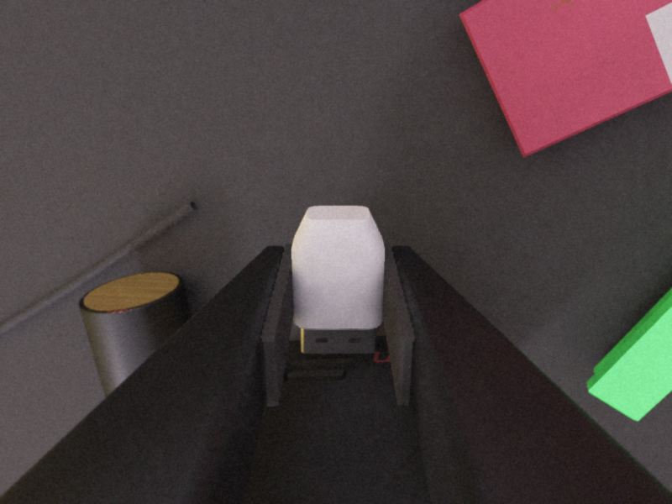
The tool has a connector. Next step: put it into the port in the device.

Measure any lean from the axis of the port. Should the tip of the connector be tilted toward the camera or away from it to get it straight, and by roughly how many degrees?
Toward the camera, 5°
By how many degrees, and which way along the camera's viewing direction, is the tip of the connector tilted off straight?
5° away from the camera
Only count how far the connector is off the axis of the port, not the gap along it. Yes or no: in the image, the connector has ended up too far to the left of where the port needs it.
No
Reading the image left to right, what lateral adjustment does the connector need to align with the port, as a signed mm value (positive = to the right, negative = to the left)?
-5.9 mm
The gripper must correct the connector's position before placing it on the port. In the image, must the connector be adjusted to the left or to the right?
To the left
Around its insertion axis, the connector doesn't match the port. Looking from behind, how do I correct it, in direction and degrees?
Clockwise by 17°
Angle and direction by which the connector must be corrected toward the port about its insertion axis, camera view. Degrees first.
17° clockwise
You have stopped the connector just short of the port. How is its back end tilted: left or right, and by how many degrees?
Right, 11°
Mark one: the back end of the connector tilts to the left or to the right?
right
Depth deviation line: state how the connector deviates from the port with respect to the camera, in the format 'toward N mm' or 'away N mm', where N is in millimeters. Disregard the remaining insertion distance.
away 1.5 mm
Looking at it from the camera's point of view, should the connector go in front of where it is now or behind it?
front
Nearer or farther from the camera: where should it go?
nearer
